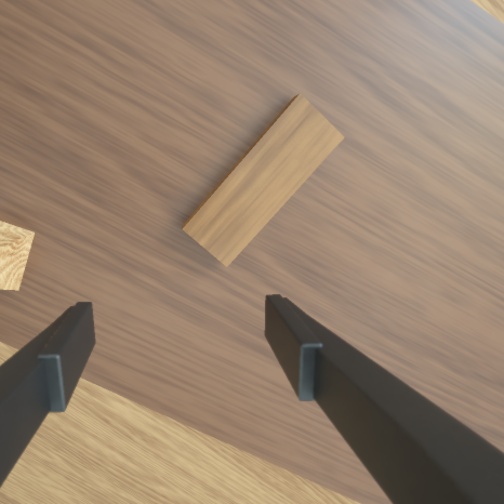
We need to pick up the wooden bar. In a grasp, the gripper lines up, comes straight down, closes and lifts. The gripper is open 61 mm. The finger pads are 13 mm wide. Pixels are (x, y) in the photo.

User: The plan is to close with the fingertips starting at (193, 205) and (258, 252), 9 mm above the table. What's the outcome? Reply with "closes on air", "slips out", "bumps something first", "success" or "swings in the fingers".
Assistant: success
